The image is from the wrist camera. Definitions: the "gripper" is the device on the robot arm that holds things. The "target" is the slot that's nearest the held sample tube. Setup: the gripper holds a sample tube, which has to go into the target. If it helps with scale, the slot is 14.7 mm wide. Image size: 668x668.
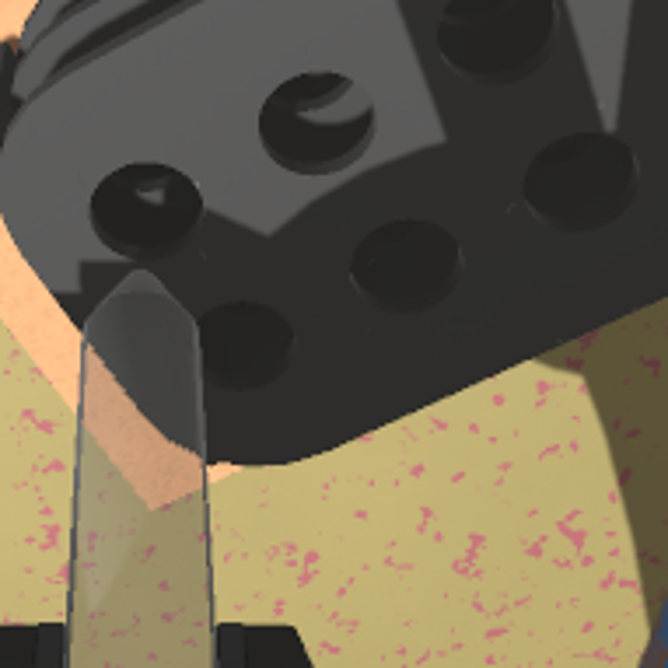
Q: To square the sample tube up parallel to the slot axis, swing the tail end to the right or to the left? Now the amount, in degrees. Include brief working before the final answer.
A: Leading end at (140, 280)
50 mm back along its center line: (140, 581)
If it were straight, that would be at (140, 581)
The difference has a component of 0.1 px to the right
At about 10.68 px/mm, that's 0.1 / 10.68 = 0.0 mm
Its tail end leans asin(0.0 / 50) = 0° that way
Answer: 0 degrees
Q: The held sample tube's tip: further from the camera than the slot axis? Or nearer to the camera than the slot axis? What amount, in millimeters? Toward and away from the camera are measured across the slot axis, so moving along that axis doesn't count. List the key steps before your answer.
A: Leading end at (140, 280), slot at (146, 212)
Gap along the axis ≈ 11.9 mm
Pushed straight in, it lands at (140, 228)
Its miss has a component of 16.7 px further from the camera
Scale that way ≈ 6.64 px/mm
Offset = 16.7 / 6.64 = 2.5 mm
Answer: 2.5 mm further
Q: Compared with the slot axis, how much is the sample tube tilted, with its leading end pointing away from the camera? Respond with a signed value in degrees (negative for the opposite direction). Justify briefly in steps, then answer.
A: If it were straight, the sample tube would be seen about 34° from end-on
It's seen about 34° from end-on
Its tail end leans 34 - 34 = 0°
Answer: 0
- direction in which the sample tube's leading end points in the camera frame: [0.00, -0.46, 0.89]
